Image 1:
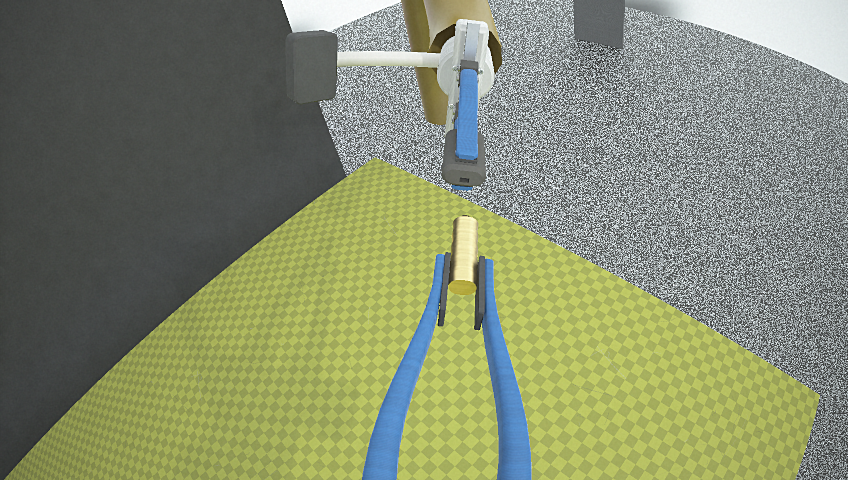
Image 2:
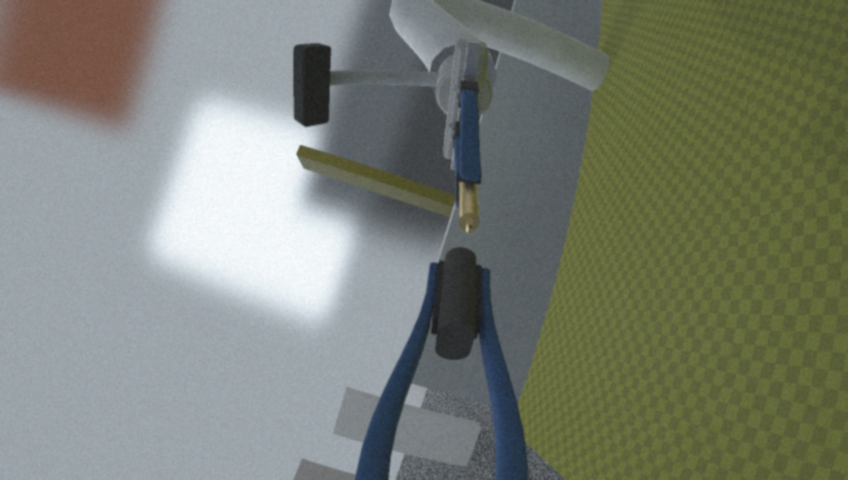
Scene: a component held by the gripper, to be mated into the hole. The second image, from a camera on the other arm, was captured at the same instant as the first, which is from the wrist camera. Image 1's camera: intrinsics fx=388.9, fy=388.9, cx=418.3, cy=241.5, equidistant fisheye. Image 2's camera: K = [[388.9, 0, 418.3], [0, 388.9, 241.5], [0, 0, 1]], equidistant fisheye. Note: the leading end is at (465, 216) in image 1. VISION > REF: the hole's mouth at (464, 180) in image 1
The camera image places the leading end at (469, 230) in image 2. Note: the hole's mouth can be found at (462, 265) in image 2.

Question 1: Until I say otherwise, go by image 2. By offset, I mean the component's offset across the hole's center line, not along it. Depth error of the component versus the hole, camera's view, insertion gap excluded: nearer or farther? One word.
farther
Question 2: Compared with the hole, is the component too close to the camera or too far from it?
Too far
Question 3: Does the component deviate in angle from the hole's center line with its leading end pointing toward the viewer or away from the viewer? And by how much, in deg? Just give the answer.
away, 1°
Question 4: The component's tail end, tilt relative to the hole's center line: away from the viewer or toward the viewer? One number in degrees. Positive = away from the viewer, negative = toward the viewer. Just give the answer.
-1
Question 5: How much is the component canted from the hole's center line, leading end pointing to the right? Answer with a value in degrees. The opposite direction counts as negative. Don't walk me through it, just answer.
+2
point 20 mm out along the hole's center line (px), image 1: (463, 203)
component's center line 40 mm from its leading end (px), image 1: (462, 276)
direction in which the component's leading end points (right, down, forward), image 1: [0.12, -0.68, 0.73]
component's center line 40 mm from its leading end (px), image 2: (468, 184)
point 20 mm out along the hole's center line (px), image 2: (464, 235)
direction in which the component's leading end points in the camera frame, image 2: [-0.08, 0.68, -0.73]
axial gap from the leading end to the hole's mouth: 26.3 mm
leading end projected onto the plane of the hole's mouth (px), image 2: (468, 268)
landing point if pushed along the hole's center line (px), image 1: (466, 184)
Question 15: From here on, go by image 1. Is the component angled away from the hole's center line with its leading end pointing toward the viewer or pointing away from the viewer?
away
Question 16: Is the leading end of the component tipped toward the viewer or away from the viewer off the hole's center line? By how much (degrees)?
away, 2°
